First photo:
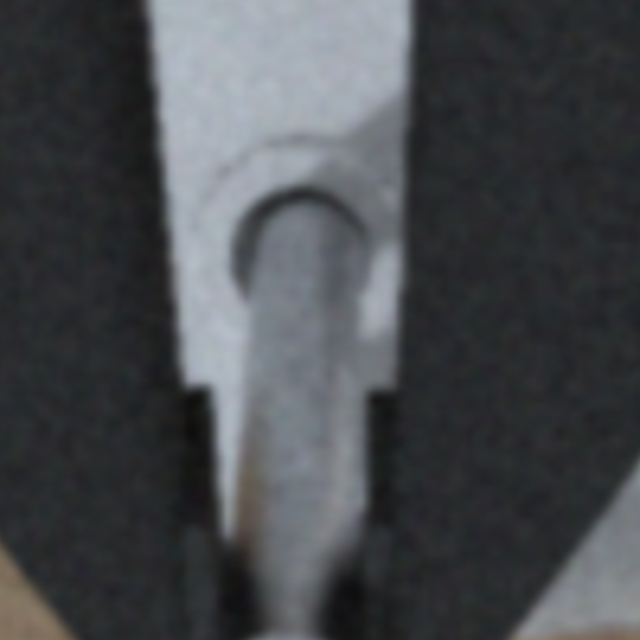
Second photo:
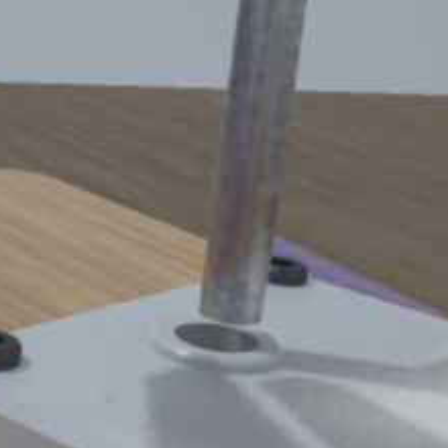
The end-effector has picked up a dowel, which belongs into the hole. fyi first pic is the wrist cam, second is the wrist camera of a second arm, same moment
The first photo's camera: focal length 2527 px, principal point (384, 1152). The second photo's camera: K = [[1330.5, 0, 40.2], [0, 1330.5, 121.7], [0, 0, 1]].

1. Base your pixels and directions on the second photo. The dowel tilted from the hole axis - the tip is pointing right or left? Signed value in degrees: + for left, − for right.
0

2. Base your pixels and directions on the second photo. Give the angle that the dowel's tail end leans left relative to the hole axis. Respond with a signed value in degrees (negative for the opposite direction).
0
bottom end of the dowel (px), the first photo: (309, 257)
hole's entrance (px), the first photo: (301, 259)
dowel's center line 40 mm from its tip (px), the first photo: (293, 563)
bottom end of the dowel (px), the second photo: (230, 314)
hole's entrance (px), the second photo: (216, 337)
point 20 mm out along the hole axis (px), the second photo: (242, 142)
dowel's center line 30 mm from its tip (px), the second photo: (270, 16)
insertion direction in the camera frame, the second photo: [-0.10, 0.98, 0.18]
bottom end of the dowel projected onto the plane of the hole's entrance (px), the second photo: (227, 337)
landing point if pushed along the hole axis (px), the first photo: (309, 243)
